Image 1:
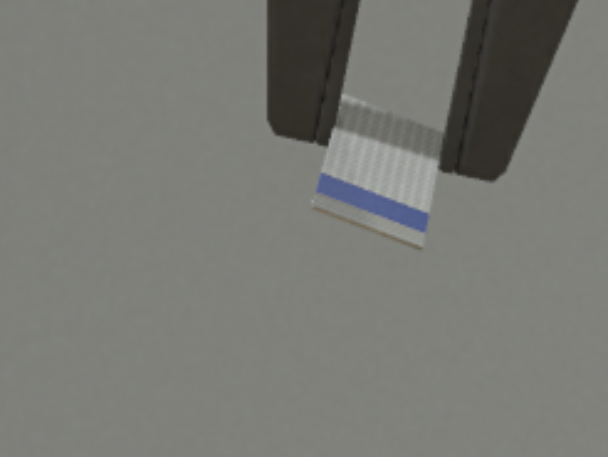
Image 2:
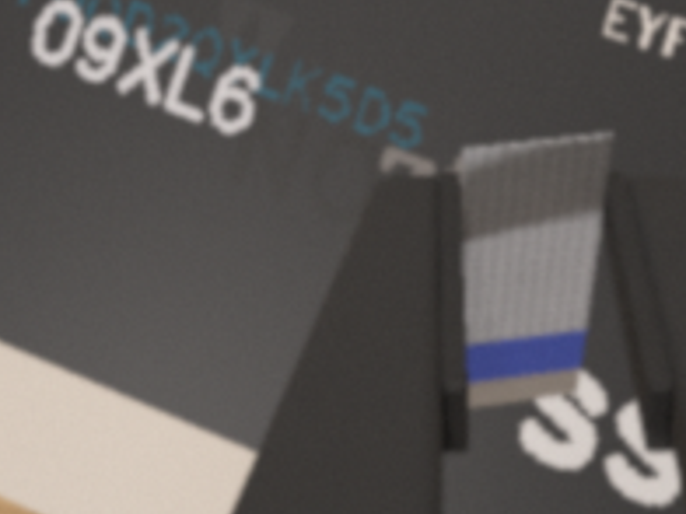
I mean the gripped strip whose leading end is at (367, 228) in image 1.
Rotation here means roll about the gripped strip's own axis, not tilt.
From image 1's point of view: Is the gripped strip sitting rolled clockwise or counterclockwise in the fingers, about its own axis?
Clockwise
